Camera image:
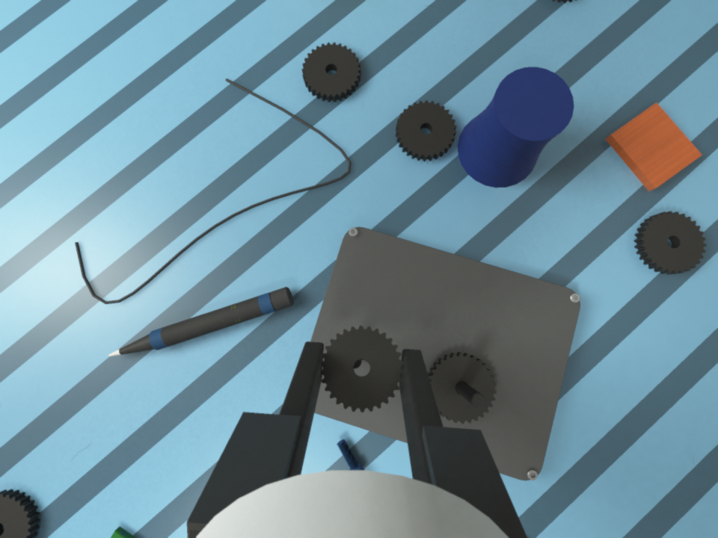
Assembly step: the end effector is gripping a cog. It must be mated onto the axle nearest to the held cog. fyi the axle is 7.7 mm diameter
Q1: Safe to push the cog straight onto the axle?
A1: No. Swing the cog's back end 10° toward the bottom of the picture, pivoting on its leading end. Shift the cog 4.1 mm to the left and 2.8 mm toward the top of the picture. Then slide it straight on.
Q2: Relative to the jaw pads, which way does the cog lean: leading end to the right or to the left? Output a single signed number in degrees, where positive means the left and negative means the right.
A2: -3
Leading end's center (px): (361, 368)
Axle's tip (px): (354, 361)
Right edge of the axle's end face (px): (360, 361)
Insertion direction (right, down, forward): [0.02, 0.12, 0.99]
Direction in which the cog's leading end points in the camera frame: [0.03, 0.30, 0.95]
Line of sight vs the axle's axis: 7°
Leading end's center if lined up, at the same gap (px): (353, 362)
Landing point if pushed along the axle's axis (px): (362, 367)
